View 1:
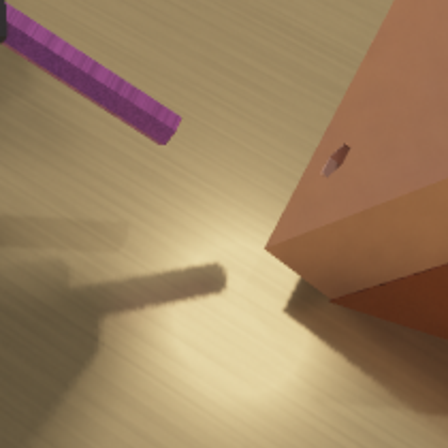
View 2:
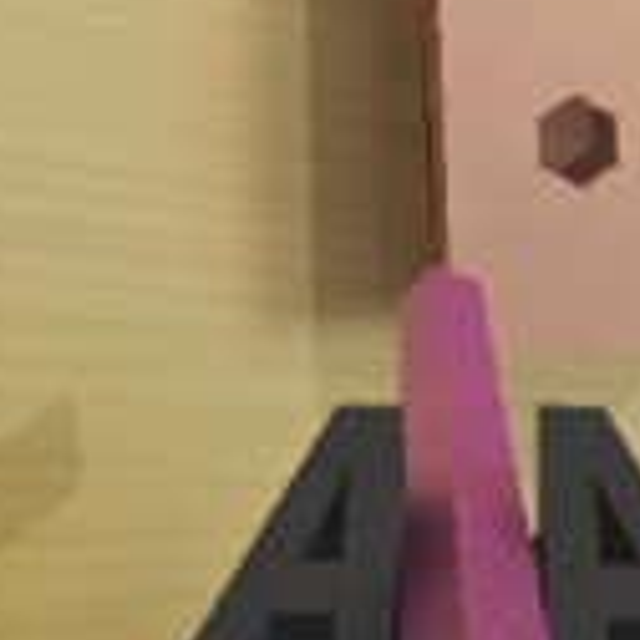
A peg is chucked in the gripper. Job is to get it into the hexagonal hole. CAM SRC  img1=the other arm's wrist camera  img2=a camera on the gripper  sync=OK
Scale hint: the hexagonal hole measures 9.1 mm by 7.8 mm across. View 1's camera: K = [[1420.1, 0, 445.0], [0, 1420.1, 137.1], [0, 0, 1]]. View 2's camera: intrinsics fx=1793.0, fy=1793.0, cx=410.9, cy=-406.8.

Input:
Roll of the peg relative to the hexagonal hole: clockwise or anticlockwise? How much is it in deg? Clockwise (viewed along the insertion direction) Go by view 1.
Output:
11 degrees anticlockwise
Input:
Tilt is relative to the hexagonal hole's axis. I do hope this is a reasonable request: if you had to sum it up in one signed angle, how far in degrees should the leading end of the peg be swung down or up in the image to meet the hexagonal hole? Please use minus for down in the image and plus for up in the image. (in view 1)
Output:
-4°
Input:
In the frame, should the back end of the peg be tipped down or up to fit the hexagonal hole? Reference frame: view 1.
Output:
up
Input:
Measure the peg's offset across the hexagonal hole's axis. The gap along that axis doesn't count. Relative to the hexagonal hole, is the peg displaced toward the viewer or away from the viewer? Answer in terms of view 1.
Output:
Away from the viewer
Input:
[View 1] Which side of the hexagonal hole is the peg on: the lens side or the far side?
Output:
the far side
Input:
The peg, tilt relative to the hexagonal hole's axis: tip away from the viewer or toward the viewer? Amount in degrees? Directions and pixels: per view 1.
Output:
1 degree toward
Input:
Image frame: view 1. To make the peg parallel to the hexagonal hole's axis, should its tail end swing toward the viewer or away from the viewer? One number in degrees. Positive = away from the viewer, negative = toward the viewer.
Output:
-1
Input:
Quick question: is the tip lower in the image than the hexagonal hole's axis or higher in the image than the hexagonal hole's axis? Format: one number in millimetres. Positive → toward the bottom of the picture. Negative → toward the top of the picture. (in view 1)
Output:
16.2
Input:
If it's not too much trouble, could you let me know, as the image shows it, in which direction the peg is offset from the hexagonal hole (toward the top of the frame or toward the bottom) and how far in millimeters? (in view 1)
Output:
Toward the bottom of the frame, 16.2 mm
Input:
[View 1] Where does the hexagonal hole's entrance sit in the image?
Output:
(335, 160)
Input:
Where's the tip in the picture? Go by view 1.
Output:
(171, 131)
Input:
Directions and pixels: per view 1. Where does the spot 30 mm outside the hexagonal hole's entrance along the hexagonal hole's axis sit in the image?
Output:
(224, 71)
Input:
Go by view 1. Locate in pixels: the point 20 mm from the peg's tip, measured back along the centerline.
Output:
(88, 78)
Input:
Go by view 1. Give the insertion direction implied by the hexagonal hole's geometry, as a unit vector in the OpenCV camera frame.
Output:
[0.71, 0.60, 0.37]
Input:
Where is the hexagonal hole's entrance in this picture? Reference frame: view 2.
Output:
(578, 141)
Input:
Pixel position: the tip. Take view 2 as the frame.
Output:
(445, 314)
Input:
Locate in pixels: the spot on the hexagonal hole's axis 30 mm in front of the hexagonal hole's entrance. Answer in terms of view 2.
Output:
(634, 183)
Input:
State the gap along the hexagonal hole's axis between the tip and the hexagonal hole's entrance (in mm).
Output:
28.7
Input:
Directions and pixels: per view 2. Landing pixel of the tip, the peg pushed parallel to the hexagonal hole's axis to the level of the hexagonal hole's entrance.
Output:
(420, 252)
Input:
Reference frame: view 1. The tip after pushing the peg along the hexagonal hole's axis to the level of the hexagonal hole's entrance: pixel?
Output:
(277, 213)
